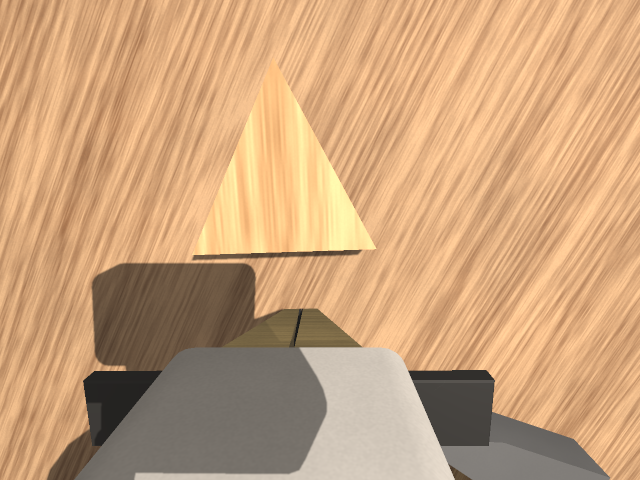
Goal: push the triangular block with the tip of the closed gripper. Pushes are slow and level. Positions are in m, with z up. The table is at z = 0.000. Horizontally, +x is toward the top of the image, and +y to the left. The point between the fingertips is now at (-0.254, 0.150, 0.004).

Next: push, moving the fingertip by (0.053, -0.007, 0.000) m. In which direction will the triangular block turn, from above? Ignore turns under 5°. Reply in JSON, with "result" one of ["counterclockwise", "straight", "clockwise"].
{"result": "counterclockwise"}
